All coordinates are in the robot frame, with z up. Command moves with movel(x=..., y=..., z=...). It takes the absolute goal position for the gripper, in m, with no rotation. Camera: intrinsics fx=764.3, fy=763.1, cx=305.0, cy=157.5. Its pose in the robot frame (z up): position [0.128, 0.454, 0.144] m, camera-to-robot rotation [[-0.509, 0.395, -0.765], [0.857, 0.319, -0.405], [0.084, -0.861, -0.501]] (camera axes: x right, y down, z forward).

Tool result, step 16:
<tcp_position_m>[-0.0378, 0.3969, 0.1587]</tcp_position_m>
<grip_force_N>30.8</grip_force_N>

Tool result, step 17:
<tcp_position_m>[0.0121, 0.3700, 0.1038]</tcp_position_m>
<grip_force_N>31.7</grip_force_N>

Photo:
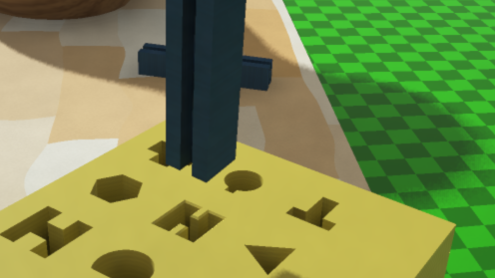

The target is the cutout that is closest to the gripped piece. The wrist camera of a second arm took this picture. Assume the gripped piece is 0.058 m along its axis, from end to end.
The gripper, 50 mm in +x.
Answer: movel(x=0.0621, y=0.3700, z=0.1038)
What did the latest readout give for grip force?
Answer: 31.7 N
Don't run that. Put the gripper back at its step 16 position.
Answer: movel(x=-0.0378, y=0.3969, z=0.1587)
